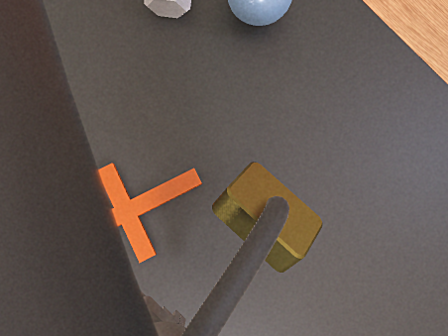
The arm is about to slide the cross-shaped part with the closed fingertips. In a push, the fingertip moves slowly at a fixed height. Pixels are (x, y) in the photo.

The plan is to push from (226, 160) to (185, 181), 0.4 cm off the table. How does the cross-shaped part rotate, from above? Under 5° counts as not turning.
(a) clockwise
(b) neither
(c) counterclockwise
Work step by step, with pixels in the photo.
In the photo, it goes mostly left.
The center of mass is at (126, 212).
The push's line passes through the center of mass.
Pushing left, through the center of mass, slides it with almost no turn.
Answer: b
